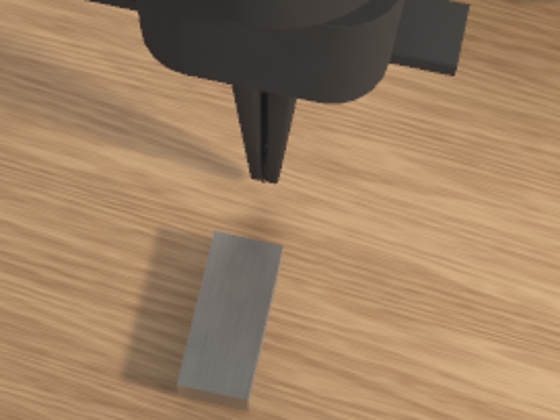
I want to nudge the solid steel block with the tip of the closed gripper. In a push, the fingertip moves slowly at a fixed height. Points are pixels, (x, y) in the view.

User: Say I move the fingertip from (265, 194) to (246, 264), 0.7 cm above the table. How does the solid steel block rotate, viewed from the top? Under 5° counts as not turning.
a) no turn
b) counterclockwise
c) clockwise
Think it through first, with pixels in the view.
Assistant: In the view, it goes mostly down.
The center of mass is at (231, 321).
The push's line passes through the center of mass.
Pushing down, through the center of mass, slides it with almost no turn.
Answer: a
